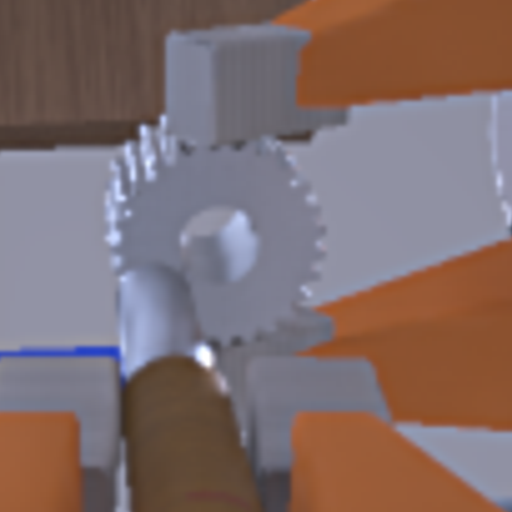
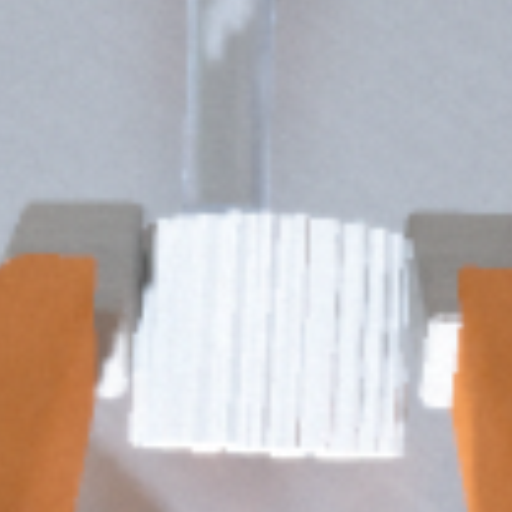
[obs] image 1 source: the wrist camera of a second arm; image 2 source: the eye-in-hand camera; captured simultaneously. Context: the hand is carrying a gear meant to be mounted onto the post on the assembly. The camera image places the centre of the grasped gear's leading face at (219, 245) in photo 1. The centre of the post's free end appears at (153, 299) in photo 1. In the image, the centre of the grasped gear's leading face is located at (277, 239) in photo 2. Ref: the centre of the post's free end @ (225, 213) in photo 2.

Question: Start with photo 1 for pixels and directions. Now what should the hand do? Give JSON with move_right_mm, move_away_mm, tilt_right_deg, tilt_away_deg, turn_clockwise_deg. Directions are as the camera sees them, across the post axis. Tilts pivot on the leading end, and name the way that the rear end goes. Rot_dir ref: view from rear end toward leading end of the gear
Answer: {"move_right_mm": -8.3, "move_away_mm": 2.6, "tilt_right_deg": 0, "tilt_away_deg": -1, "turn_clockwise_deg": 0}
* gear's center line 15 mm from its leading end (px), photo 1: (205, 208)
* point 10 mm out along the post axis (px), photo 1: (147, 269)
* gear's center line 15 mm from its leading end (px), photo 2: (268, 413)
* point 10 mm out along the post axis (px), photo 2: (221, 320)
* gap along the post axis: 3.6 mm
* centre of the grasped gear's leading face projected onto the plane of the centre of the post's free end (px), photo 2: (278, 198)
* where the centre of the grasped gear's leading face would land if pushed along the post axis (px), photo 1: (223, 256)
